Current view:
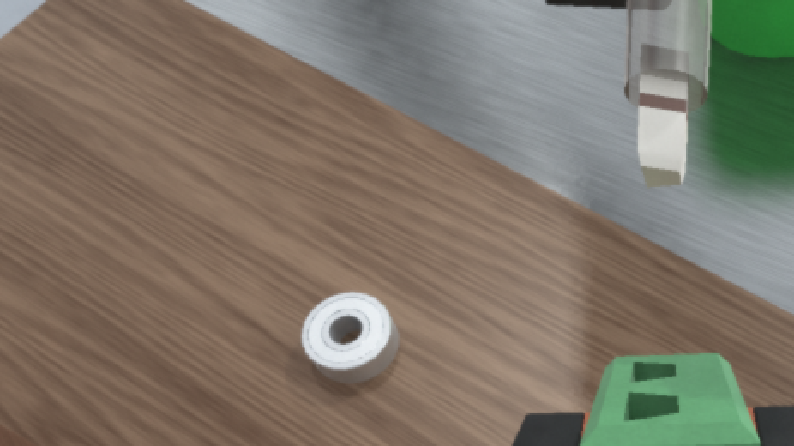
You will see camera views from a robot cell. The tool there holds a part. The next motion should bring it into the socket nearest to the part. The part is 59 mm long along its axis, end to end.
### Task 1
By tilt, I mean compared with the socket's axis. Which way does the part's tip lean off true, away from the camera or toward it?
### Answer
Toward
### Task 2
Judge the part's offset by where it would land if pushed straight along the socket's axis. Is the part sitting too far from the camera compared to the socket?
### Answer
Yes
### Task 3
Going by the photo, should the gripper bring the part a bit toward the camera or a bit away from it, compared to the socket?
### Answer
A bit toward the camera, 3 mm.
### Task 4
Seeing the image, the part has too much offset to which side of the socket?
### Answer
The right
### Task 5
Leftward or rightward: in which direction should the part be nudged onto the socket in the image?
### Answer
Leftward
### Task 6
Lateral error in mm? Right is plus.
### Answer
2 mm
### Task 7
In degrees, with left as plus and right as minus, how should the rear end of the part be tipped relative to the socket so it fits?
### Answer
+4°
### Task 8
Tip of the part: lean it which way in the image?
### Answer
Right
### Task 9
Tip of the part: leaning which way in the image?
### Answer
Left
